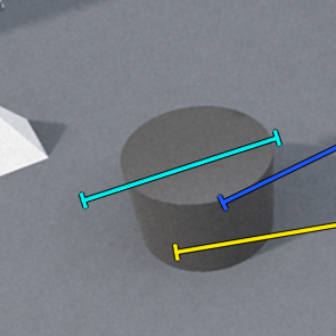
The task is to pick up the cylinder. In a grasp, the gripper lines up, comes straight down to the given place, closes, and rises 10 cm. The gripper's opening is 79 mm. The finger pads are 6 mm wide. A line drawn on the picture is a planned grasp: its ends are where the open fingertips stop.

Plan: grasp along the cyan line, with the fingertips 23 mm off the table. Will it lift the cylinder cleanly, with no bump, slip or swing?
Yes.
